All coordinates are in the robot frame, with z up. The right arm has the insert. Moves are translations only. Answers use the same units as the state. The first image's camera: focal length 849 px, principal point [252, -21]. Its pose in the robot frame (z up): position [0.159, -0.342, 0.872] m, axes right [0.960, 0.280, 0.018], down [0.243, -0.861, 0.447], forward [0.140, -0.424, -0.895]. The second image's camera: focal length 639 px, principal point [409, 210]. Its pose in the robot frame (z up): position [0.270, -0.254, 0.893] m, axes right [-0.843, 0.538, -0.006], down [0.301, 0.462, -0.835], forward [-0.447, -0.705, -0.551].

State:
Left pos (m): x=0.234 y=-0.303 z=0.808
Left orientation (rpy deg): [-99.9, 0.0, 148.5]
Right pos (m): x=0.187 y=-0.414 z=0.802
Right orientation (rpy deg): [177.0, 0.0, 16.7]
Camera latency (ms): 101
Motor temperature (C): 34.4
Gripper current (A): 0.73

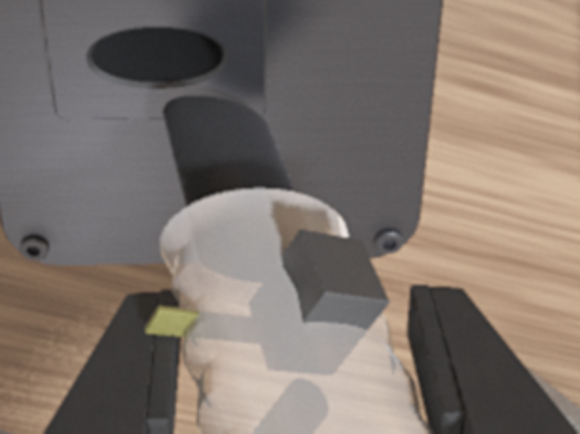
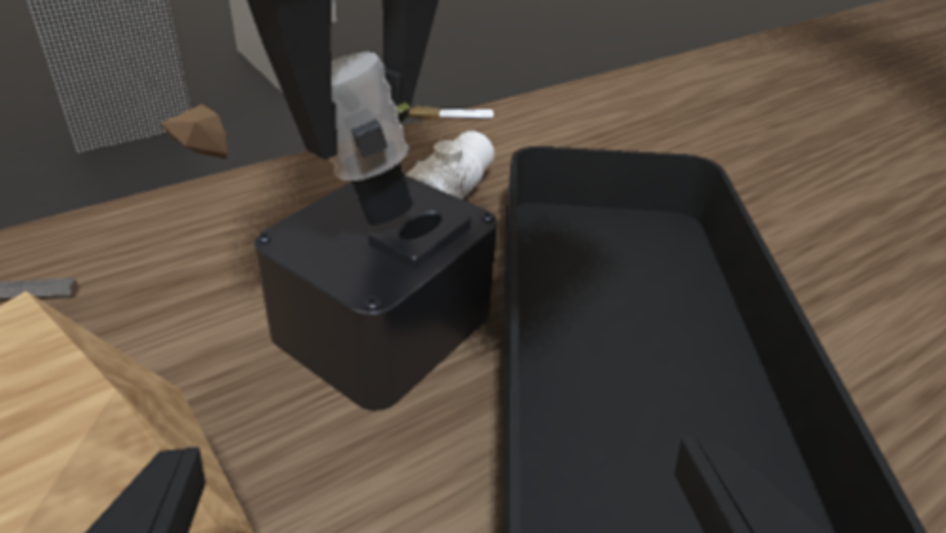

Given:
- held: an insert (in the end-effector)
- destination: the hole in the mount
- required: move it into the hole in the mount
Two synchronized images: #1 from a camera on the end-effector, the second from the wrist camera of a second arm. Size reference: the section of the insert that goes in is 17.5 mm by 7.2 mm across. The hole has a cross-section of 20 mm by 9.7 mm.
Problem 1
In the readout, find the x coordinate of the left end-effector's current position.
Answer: 0.234 m
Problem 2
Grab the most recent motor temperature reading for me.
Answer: 34.4 C
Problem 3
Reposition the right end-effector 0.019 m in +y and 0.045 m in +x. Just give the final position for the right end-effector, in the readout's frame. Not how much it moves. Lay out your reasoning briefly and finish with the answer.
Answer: Now at x=0.187 y=-0.414 z=0.802
Move by x=0.045 y=0.019 z=0.000
x: 0.187 + 0.045 = 0.232
y: -0.414 + 0.019 = -0.395
z: 0.802 + 0.000 = 0.802
=> x=0.232 y=-0.395 z=0.802
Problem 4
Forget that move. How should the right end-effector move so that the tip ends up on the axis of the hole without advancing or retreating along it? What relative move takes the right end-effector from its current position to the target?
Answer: x=-0.010 y=0.003 z=0.000
